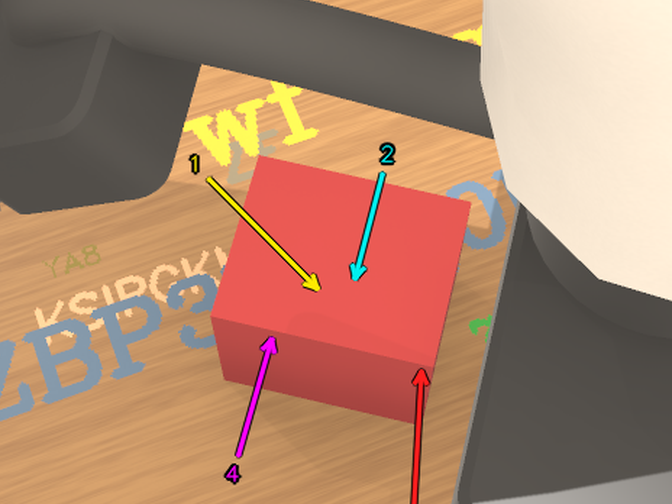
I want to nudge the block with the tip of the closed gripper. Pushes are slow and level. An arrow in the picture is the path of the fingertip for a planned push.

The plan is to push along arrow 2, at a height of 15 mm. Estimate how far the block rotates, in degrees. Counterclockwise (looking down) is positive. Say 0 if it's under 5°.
0
